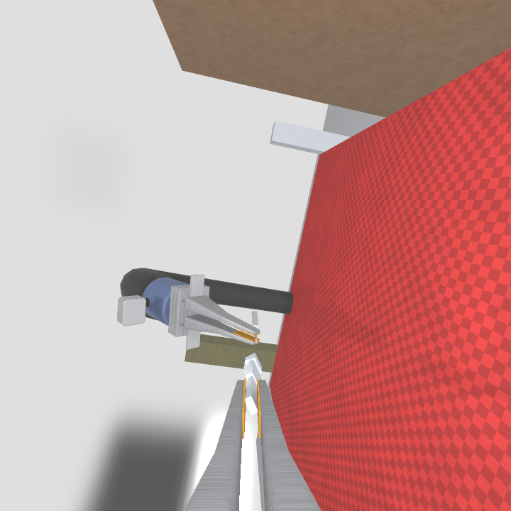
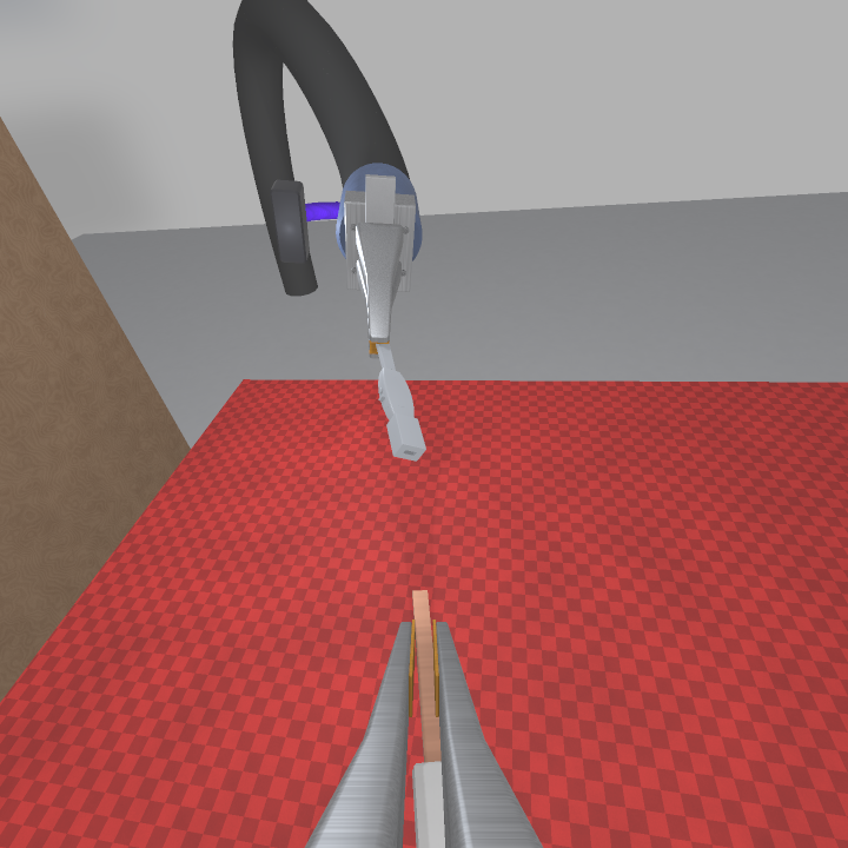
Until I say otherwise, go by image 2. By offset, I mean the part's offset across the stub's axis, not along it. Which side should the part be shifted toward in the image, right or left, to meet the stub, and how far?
Left, 0.7 mm
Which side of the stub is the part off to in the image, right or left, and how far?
Right, 0.7 mm
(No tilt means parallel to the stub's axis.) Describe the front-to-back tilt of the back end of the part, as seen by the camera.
Leaning toward the camera
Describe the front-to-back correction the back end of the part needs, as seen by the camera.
Leaning away from the camera
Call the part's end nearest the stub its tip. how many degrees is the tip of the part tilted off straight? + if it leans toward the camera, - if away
-2.1°
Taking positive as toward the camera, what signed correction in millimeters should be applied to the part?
-3.4 mm
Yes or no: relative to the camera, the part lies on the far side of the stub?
No
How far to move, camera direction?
3.4 mm away from the camera.
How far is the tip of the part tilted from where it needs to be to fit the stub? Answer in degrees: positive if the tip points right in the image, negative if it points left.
+7.1°
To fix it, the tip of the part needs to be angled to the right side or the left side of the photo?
It needs to be angled to the left side.
